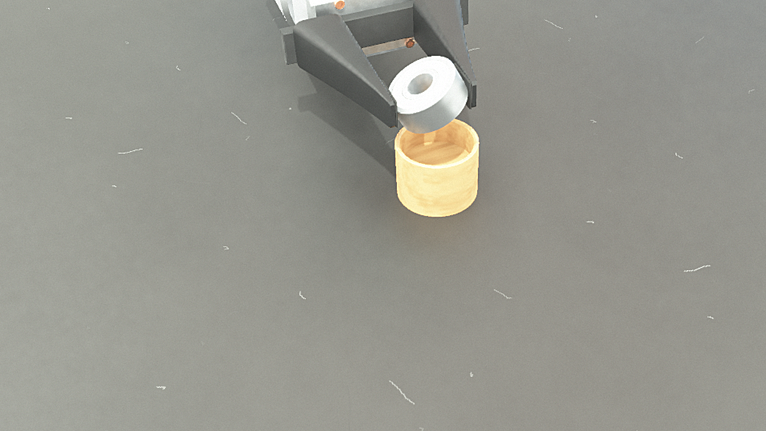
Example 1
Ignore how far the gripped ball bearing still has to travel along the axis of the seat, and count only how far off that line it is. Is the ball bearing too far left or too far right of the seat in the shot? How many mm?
Left, 1 mm

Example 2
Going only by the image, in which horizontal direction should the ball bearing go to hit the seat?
Rightward

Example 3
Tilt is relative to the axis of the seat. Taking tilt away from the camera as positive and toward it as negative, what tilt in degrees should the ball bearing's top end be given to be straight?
+8°

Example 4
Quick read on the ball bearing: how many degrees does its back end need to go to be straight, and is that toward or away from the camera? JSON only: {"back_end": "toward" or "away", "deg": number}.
{"back_end": "away", "deg": 8}

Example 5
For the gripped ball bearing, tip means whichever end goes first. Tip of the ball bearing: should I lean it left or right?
Left.

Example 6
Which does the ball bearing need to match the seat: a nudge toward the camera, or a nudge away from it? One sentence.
It needs a nudge toward the camera.

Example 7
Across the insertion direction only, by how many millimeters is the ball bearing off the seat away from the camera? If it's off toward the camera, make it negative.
+3 mm
